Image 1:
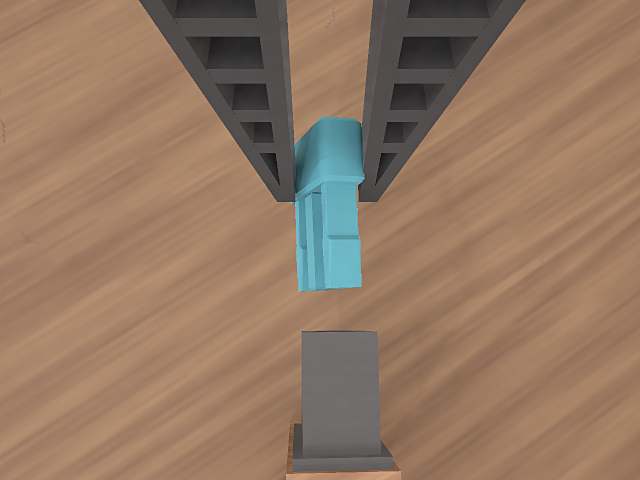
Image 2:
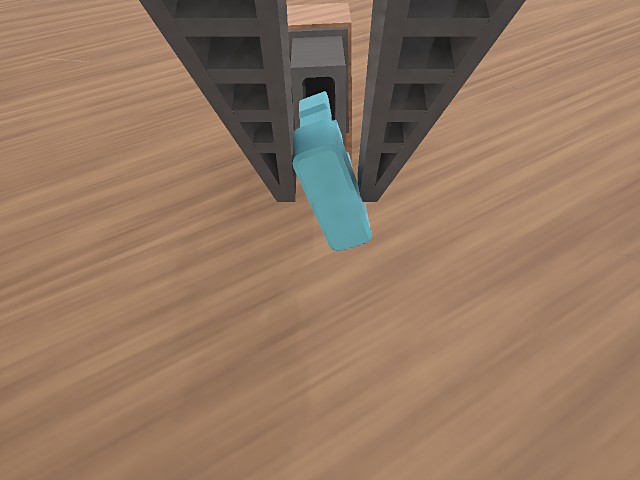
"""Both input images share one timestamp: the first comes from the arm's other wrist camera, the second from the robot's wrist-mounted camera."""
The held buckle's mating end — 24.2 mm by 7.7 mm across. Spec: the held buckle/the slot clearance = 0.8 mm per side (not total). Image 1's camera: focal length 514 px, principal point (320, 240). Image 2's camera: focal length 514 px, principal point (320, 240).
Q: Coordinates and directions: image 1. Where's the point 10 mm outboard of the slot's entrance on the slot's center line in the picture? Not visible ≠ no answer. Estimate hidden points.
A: (333, 288)
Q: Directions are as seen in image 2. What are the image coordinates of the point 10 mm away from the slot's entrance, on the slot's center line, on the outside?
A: (320, 135)
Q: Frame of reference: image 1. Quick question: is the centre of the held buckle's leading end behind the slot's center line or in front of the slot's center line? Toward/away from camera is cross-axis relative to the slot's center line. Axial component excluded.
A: In front
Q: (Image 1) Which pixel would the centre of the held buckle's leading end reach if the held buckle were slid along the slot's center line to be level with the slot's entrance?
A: (328, 331)
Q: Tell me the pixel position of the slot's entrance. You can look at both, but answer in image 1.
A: (334, 331)
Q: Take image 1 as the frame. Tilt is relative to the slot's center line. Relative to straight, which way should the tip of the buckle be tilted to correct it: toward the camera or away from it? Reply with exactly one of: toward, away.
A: toward
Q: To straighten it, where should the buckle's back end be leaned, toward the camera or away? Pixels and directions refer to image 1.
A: It should be leaned away from the camera.
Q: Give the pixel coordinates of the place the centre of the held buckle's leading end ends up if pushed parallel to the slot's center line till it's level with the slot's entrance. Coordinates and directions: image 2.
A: (325, 115)
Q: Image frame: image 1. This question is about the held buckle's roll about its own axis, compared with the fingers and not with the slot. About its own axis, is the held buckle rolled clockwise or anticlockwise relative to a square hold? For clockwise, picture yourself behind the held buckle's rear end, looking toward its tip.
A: Anticlockwise
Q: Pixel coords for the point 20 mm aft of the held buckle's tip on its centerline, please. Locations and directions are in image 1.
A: (323, 205)
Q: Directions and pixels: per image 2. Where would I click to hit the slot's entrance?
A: (320, 119)
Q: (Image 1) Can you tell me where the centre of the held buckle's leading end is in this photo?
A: (327, 289)
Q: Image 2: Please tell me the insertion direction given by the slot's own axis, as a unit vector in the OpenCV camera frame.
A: [-0.01, -0.65, 0.76]
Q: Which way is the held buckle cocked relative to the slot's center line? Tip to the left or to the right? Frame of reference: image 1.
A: Right
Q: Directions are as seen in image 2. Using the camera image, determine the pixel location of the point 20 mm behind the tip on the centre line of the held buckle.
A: (330, 166)
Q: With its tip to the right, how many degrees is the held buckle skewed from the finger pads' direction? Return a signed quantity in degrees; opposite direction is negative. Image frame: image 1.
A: 3
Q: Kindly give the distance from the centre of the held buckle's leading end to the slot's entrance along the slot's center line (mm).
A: 9.7 mm
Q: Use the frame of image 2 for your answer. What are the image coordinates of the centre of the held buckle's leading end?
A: (325, 130)
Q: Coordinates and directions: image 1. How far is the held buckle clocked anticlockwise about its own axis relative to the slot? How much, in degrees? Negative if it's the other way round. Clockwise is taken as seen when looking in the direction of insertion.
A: 17
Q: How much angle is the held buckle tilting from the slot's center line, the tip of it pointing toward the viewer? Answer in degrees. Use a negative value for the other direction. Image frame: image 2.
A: -3
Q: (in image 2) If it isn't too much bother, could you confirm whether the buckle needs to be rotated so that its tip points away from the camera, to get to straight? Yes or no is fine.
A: No
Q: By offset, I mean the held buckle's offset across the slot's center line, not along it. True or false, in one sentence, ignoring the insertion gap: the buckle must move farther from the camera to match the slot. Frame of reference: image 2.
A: True, it must move farther from the camera.
